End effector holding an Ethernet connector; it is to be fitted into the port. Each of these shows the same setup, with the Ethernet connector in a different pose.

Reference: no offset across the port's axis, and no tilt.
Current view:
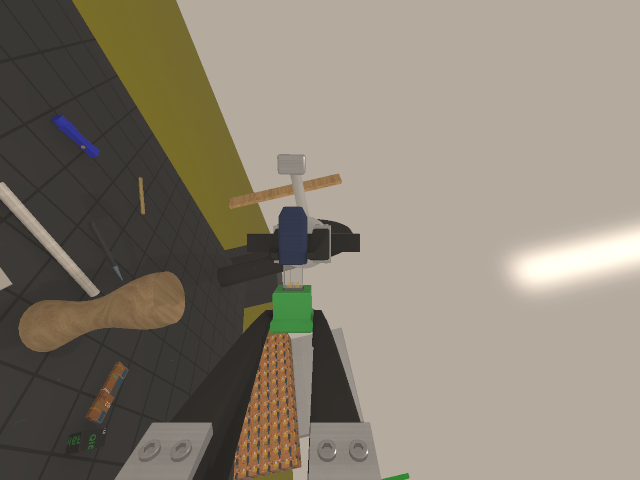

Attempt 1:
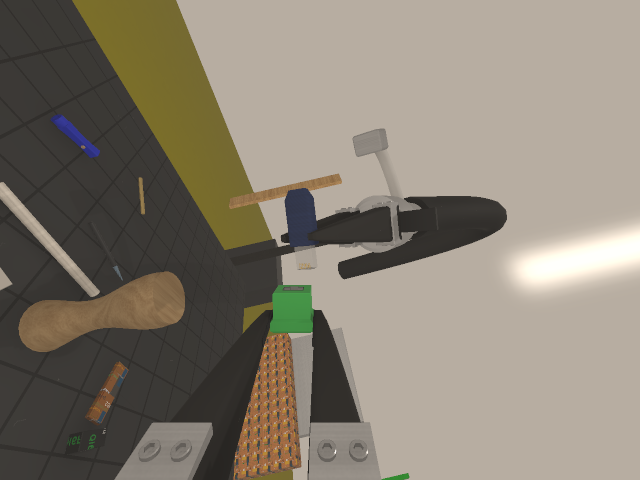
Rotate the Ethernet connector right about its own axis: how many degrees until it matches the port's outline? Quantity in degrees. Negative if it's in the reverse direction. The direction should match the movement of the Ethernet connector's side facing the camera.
21
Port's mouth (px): (293, 288)
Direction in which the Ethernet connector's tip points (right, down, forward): [0.11, 0.99, 0.06]

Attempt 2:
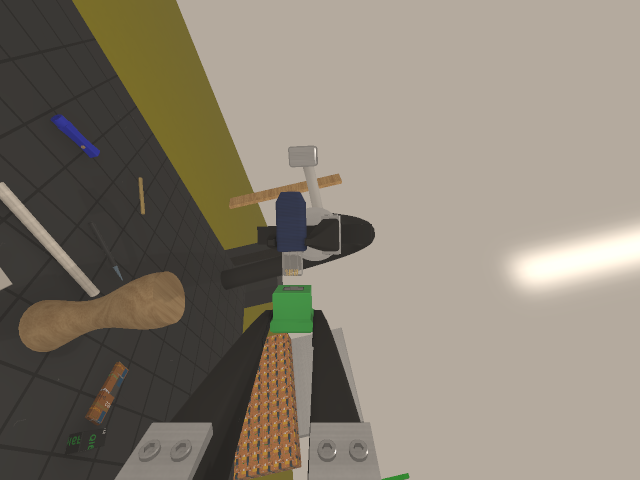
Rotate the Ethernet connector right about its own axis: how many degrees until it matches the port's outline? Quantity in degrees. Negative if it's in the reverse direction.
4
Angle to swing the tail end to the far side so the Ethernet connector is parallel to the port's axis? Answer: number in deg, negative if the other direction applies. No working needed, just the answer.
0
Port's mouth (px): (293, 288)
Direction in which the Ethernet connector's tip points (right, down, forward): [0.02, 1.00, 0.06]

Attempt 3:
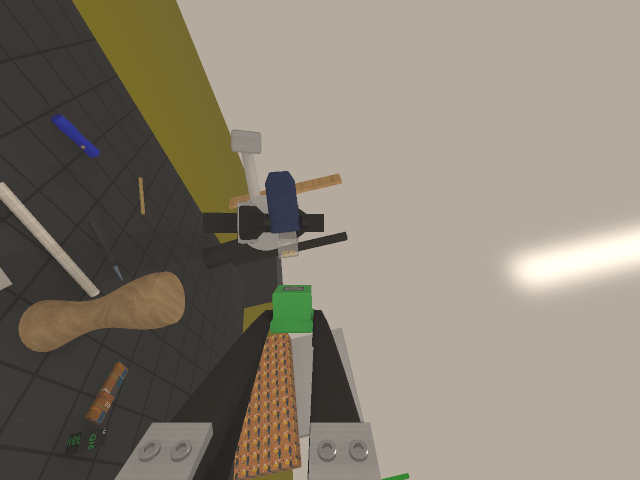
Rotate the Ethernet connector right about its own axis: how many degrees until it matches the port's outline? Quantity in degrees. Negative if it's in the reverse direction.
-11
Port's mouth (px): (293, 288)
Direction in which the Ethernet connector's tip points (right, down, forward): [0.11, 0.99, 0.06]

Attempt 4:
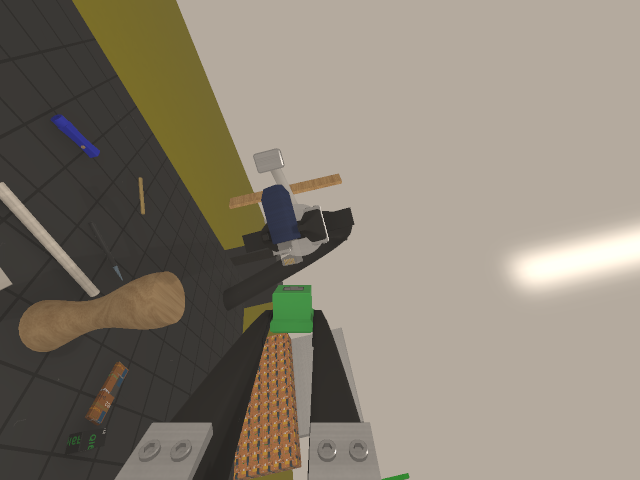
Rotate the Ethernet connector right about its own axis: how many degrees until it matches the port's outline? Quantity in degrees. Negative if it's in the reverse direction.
28
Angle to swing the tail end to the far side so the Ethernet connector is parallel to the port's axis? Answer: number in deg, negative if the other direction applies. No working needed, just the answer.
-2
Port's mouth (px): (293, 288)
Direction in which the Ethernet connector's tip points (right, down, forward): [0.25, 0.97, 0.05]

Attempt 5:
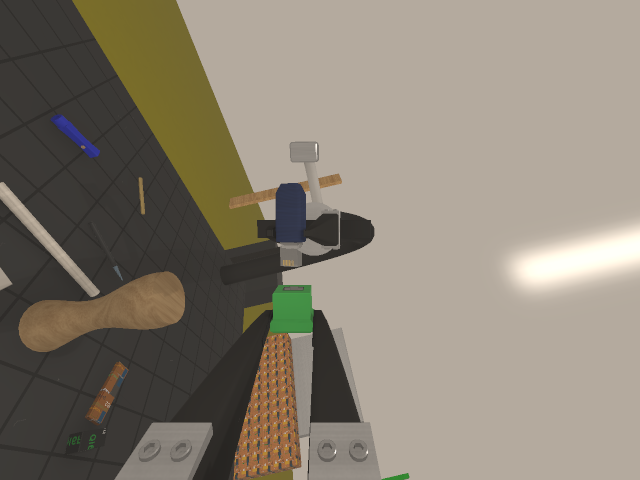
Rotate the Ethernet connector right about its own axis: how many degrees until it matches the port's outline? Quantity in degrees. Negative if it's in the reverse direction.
21
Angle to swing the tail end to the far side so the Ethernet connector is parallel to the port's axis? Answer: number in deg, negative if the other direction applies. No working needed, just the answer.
0
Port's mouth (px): (293, 288)
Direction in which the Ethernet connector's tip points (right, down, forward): [0.00, 1.00, 0.06]

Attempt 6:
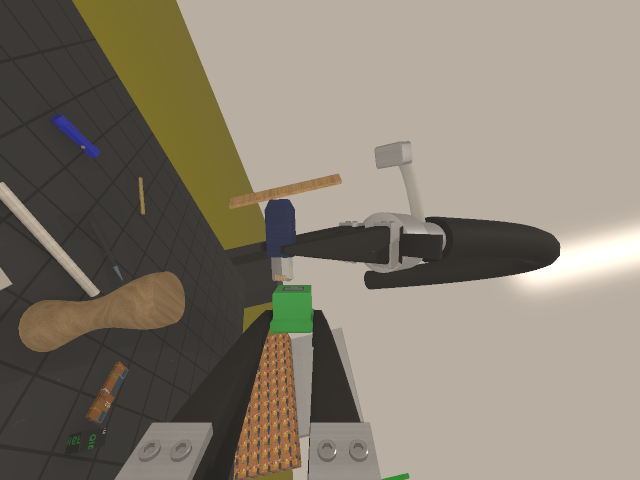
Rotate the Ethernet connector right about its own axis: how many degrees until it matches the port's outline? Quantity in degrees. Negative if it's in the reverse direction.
15
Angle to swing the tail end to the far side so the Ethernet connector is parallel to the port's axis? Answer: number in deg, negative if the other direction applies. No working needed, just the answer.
1
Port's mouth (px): (293, 288)
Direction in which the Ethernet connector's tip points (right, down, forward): [0.03, 1.00, 0.08]

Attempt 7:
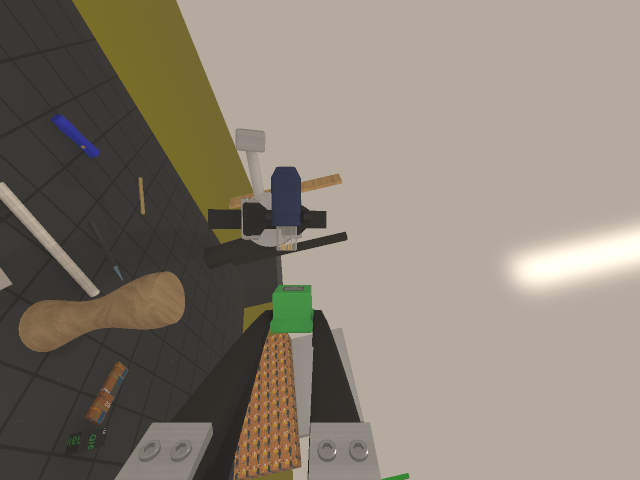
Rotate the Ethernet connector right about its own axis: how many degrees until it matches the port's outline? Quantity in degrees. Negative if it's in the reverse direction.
2
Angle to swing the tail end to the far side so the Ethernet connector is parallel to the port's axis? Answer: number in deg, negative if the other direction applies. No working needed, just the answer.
0
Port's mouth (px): (293, 288)
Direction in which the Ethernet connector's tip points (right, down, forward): [0.00, 1.00, 0.06]
